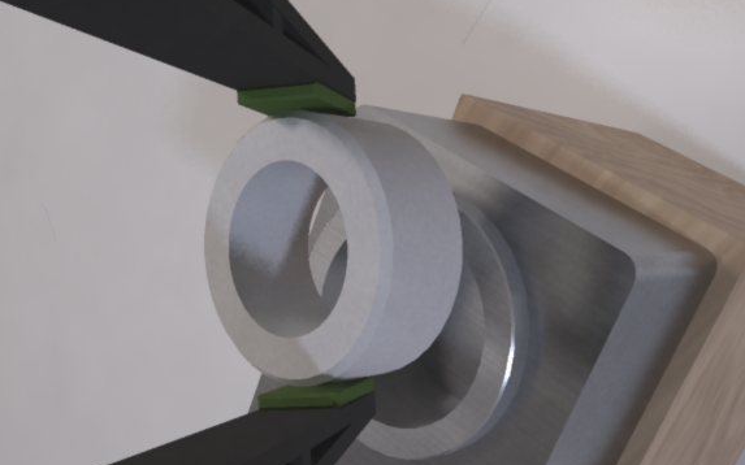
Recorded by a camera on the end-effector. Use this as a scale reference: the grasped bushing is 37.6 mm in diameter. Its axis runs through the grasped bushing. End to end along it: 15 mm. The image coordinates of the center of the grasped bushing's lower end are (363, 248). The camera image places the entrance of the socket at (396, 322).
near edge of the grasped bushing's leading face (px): (461, 237)
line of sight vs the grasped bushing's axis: 44 deg
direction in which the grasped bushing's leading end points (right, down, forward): [0.59, -0.06, 0.81]
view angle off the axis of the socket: 41 deg
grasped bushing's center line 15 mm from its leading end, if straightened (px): (287, 250)
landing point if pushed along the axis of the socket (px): (449, 246)

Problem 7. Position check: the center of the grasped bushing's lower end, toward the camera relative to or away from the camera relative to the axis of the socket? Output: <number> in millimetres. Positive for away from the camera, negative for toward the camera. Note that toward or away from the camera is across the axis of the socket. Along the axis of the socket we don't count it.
-13.1

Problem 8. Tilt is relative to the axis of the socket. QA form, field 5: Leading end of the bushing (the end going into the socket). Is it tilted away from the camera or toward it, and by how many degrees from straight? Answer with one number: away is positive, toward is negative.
-2°
